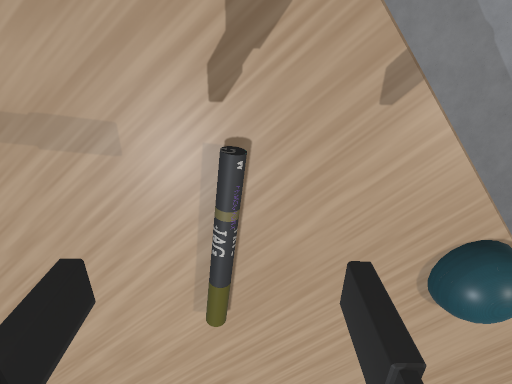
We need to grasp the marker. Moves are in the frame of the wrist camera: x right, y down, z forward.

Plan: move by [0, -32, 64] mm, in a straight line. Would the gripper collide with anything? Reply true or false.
false

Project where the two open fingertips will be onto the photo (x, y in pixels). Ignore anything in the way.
[158, 182] and [306, 184]

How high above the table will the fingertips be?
36 mm

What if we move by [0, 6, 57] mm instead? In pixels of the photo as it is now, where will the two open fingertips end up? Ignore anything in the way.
[154, 258] and [309, 259]

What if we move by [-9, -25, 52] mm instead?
[132, 194] and [292, 196]

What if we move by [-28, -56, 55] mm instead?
[95, 131] and [252, 133]

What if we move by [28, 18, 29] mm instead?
[202, 303] and [393, 305]
